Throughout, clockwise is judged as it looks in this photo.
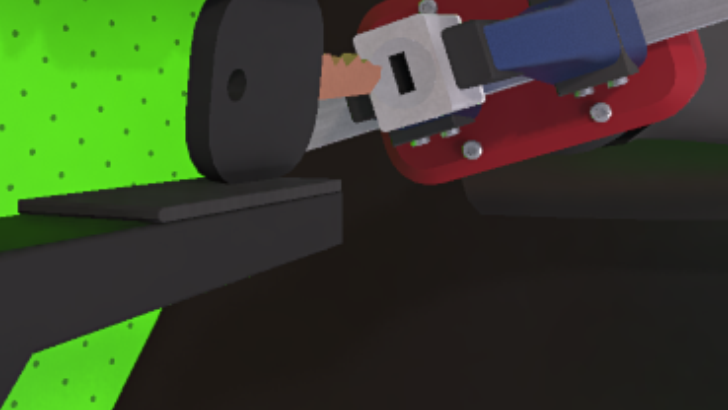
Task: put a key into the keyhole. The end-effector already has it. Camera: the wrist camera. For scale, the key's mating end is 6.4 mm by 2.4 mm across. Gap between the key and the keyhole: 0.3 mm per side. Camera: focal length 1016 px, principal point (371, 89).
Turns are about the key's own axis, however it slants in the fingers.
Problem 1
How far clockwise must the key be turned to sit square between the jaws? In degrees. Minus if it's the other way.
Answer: -8
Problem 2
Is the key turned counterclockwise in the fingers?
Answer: No
